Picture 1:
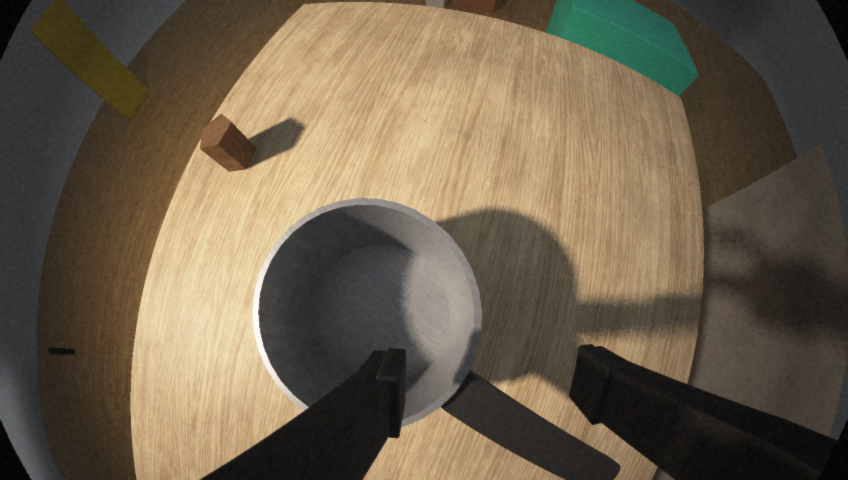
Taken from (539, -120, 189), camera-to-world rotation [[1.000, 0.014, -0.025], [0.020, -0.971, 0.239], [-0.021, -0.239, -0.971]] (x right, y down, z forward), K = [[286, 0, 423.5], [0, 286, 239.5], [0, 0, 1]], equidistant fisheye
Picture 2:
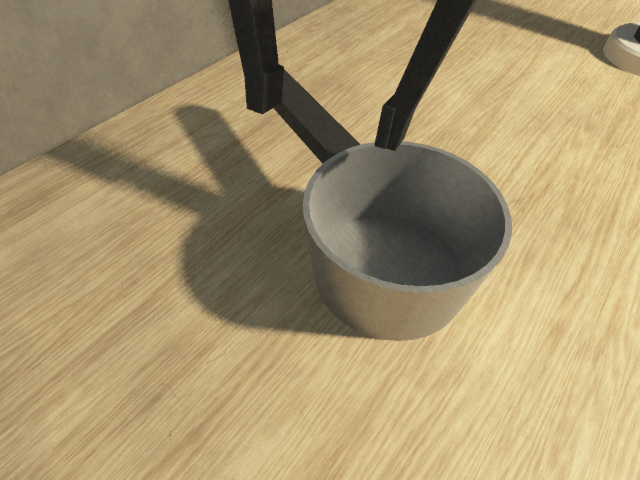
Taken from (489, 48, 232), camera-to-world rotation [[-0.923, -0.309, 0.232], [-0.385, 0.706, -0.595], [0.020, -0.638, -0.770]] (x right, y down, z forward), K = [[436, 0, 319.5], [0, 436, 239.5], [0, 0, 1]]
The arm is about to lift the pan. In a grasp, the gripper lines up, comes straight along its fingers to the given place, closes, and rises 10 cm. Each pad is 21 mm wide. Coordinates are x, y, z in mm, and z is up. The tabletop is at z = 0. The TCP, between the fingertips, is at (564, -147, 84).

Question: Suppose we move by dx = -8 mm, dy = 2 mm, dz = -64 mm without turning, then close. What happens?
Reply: It swings in the fingers, since they grip too far from its center of mass.

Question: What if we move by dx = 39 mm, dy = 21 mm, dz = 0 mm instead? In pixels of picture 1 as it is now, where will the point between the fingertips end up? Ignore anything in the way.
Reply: (587, 317)

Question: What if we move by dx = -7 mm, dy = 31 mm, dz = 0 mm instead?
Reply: (476, 297)
